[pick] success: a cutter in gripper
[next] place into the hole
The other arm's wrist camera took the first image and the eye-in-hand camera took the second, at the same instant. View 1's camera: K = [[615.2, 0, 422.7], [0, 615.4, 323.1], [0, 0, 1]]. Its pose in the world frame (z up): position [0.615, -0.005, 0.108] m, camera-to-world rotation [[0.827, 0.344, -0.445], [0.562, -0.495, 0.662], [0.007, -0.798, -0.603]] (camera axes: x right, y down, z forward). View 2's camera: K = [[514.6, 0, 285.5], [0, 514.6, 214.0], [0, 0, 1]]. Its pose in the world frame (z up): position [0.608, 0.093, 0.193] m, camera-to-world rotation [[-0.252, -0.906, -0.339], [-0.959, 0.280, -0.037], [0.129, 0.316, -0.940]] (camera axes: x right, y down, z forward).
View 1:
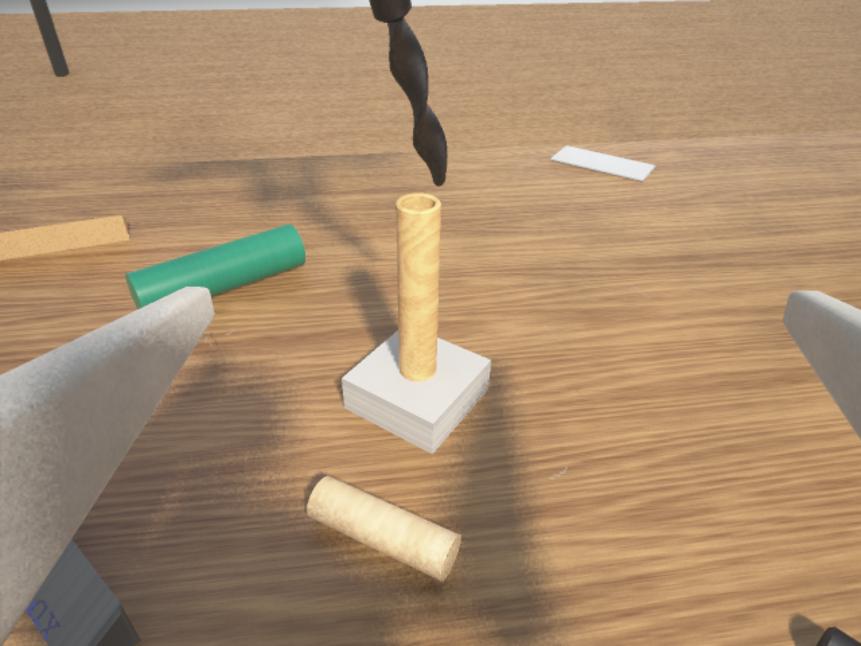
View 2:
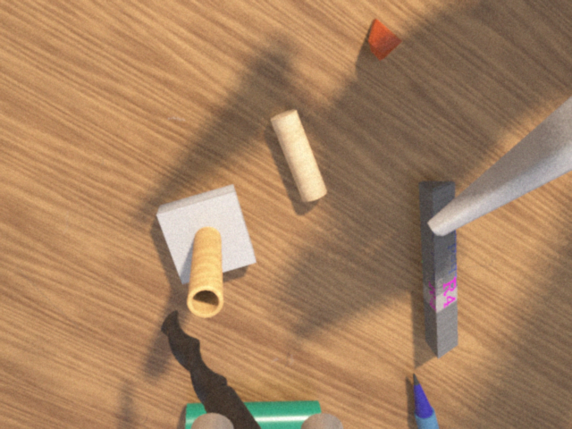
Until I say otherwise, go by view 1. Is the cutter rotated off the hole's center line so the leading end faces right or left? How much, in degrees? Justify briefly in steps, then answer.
Leading end at x=439, y=176
30 mm back along its center line: x=412, y=81
If it were straight, that would be at x=441, y=65
The difference has a component of 28.7 px left
At about 3.96 px/mm, that's 28.7 / 3.96 = 7.2 mm
Its back end leans asin(7.2 / 30) = 14° that way, so its leading end points right
Final answer: 14° right

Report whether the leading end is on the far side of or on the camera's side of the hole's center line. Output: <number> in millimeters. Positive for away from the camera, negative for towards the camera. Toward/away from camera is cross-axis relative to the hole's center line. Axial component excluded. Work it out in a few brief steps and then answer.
View 1: leading end at x=439, y=176, hole at x=418, y=202
View 2: leading end at x=169, y=321, hole at x=205, y=302
Let g be the gap along the axis, d the offset away from view 1's camera, and s the offset to the right in view 1
s ≈ 5.7 mm
In view 1 it looks 7.3 mm out along the axis: 0.9 g + 0.44 d - 0.01 s = 7.3
In view 2 it looks -11.6 mm across the axis (right is positive): -0.6 d - 0.8 s = -11.6
Solving: g = 2.4 mm, d = 11.7 mm
Final answer: 11.7

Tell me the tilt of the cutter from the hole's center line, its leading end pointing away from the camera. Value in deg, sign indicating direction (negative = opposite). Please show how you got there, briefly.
If it were straight, the cutter would be seen about 66° from end-on
It's seen about 52° from end-on
Its back end leans 66 - 52 = 14° towards the camera, so its leading end points away from the camera
Final answer: 14
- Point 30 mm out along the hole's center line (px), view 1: x=418, y=89
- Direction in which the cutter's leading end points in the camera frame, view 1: [0.24, 0.60, 0.77]
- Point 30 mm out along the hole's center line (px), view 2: x=203, y=352
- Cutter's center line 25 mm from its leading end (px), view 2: x=192, y=357
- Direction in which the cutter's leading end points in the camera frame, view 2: [-0.47, -0.26, 0.85]
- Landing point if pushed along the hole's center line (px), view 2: x=170, y=317
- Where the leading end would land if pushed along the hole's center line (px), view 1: x=438, y=184
